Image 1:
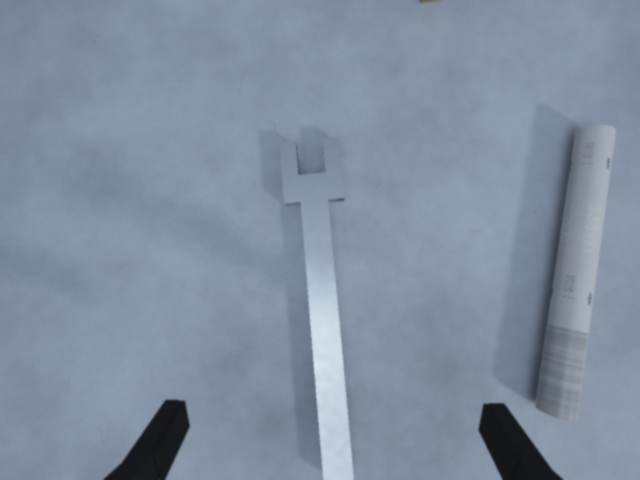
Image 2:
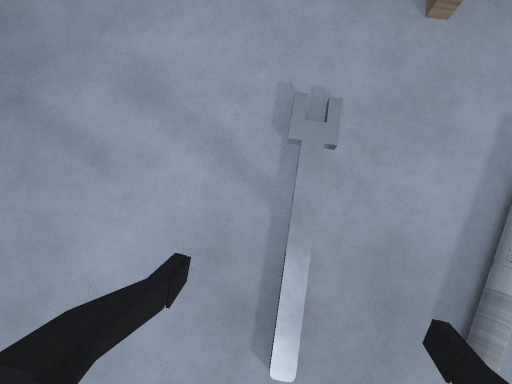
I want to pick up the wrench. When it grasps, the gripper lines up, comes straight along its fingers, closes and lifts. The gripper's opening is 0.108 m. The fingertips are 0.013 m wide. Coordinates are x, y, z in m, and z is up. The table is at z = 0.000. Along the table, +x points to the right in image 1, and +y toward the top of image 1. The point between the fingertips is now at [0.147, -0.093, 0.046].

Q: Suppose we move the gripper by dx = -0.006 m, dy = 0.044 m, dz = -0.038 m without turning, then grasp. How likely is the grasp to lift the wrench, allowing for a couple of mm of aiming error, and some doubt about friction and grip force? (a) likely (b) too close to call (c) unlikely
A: b
